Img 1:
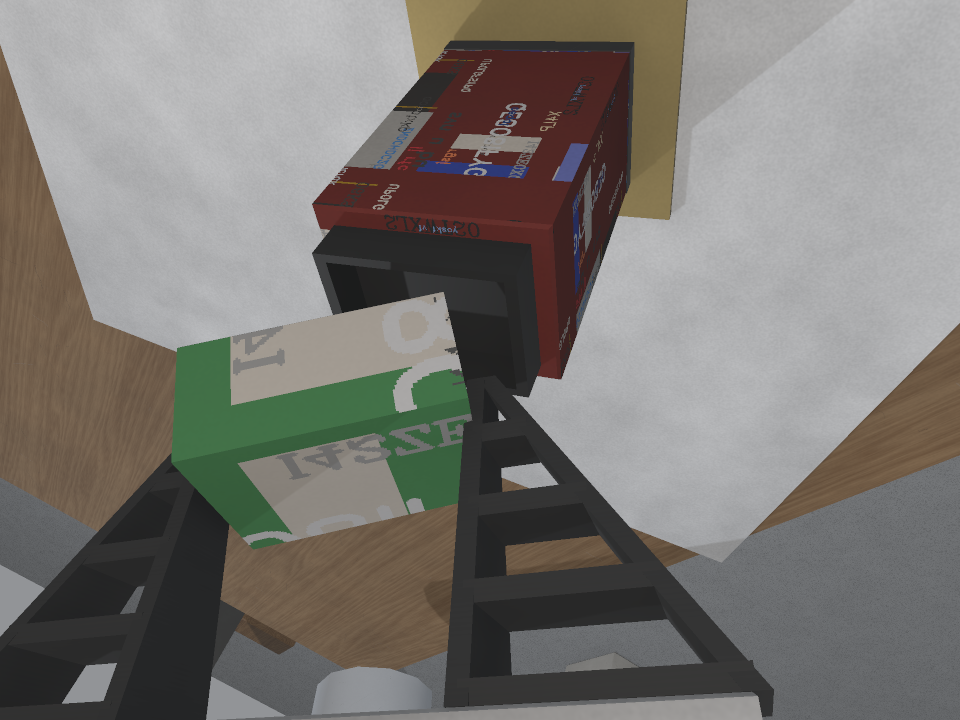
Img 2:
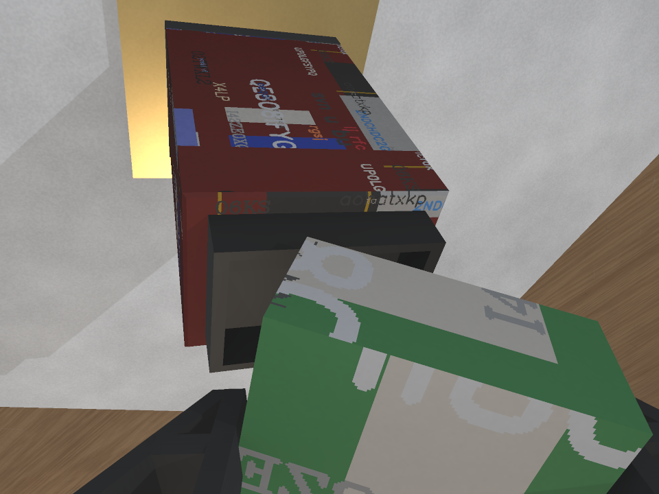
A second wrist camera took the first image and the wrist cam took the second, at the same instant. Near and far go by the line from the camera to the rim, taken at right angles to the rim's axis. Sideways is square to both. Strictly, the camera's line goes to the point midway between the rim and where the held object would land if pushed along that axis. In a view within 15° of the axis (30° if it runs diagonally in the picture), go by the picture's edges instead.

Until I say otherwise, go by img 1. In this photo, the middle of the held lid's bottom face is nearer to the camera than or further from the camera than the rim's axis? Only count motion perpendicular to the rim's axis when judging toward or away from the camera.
further
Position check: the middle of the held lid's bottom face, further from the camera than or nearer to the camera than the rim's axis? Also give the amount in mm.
further, 7.2 mm
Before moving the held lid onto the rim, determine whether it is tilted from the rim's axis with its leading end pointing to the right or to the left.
left
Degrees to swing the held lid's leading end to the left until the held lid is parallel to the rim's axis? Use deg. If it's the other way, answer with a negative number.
-30.1
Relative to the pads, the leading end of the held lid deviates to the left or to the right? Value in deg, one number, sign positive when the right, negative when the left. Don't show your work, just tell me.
-11.8
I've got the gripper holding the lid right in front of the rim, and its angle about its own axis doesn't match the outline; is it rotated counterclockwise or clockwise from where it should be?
It's rotated 2.6° clockwise from where it should be.
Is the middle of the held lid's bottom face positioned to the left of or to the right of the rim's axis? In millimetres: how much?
left, 8.4 mm
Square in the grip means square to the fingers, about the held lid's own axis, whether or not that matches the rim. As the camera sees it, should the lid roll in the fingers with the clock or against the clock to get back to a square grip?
against the clock
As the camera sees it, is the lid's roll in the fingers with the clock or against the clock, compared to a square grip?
with the clock
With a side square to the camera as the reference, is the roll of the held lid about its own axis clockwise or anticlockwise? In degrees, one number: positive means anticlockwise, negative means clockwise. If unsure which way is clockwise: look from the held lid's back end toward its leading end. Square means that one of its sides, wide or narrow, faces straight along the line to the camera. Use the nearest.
10.4
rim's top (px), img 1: (423, 327)
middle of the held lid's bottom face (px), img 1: (337, 377)
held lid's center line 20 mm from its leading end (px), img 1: (348, 480)
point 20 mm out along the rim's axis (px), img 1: (378, 409)
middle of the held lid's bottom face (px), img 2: (414, 363)
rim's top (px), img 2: (323, 310)
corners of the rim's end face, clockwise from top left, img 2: (213, 252), (446, 242), (399, 350), (209, 373)
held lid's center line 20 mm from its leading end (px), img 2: (407, 471)
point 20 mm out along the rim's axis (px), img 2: (359, 416)
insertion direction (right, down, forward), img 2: [-0.27, -0.67, 0.70]
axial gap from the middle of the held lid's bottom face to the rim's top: 13.6 mm
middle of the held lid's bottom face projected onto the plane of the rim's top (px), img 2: (384, 299)
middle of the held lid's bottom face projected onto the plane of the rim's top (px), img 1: (370, 325)
